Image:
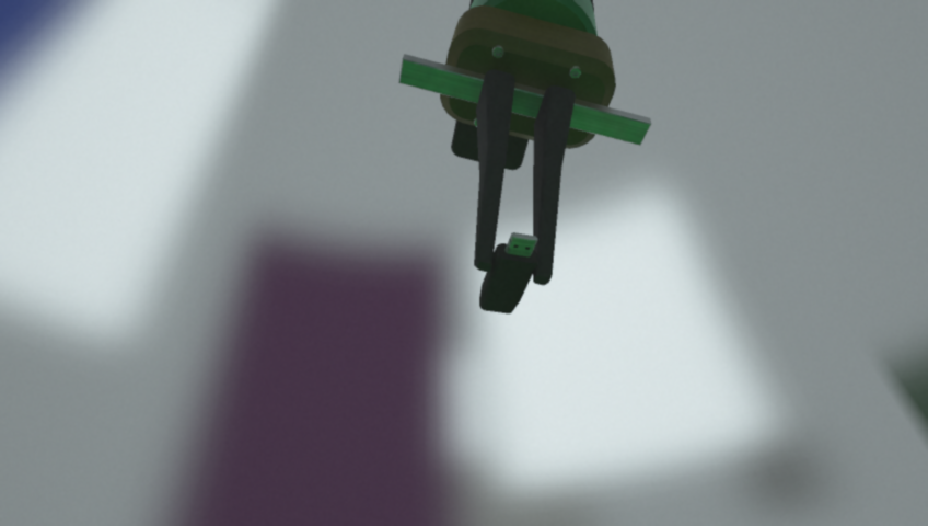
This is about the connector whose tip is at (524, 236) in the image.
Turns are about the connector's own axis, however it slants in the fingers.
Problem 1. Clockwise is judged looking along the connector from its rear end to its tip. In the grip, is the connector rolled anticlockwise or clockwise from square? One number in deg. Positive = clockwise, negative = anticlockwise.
8

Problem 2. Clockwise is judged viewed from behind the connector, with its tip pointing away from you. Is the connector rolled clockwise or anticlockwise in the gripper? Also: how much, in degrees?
8° clockwise
